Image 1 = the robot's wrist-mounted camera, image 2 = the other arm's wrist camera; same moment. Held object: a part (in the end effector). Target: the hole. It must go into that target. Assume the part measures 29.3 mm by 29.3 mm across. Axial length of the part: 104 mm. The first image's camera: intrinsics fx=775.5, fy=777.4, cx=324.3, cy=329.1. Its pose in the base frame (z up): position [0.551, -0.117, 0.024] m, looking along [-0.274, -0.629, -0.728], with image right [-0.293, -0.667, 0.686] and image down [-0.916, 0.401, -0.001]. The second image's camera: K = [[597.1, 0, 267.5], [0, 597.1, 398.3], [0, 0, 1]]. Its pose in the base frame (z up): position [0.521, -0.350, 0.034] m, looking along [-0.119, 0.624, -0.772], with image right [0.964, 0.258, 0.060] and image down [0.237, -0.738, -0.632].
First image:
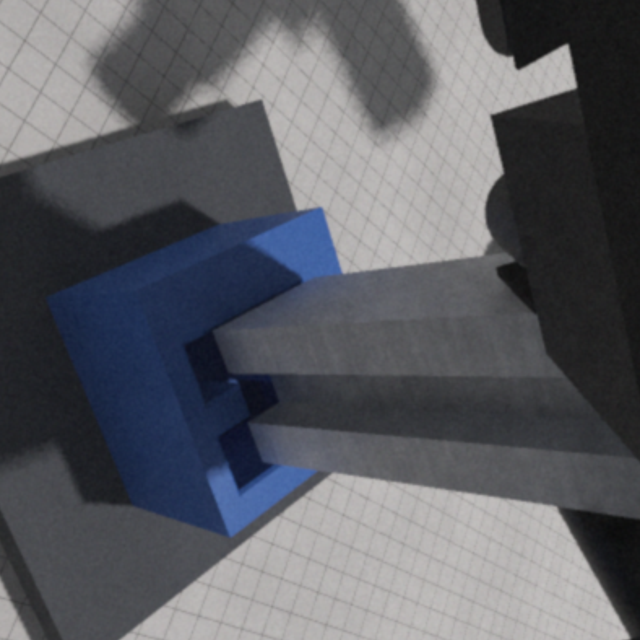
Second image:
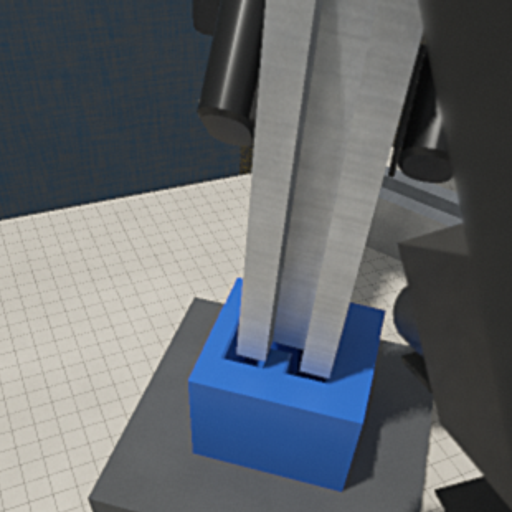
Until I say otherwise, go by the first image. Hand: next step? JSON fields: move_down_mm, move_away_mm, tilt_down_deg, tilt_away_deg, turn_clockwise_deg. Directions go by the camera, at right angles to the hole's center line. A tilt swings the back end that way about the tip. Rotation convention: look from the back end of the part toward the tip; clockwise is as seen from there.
{"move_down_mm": 3.9, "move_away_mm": -1.3, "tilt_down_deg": 2, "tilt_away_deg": 1, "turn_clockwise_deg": 0}
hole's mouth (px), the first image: (272, 383)
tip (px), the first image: (289, 366)
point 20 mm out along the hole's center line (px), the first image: (337, 388)
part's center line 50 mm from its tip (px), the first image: (483, 366)
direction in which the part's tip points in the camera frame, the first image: [-0.67, 0.03, 0.74]
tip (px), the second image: (293, 334)
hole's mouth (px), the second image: (286, 334)
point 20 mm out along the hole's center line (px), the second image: (291, 287)
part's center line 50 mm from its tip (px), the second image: (318, 195)
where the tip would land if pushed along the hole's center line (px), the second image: (292, 342)
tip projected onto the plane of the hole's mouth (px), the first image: (278, 366)
